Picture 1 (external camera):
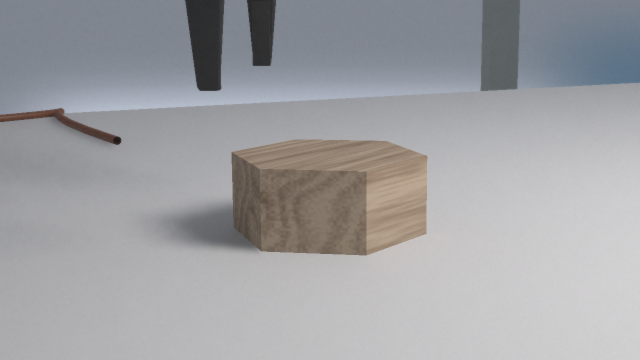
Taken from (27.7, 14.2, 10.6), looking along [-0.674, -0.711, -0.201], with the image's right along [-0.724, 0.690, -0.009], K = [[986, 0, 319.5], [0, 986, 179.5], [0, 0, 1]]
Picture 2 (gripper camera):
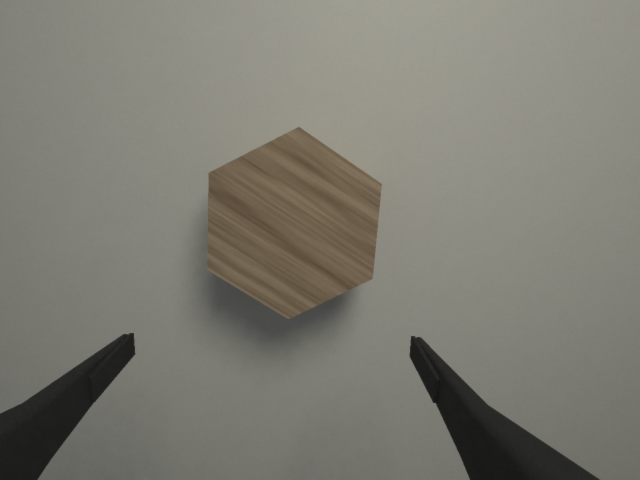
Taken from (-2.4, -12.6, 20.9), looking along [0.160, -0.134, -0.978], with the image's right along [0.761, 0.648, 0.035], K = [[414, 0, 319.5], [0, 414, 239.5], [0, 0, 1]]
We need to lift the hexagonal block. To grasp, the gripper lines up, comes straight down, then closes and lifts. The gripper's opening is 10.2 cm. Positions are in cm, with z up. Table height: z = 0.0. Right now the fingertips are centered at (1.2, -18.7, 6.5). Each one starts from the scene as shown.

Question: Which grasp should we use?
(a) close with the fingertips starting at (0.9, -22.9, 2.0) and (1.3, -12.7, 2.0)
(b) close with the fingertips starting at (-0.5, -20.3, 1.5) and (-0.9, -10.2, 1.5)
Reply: (b)

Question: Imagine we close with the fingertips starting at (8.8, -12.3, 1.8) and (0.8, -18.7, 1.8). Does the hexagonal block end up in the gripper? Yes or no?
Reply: No

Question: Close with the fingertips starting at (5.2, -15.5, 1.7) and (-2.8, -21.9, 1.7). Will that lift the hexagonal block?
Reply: No
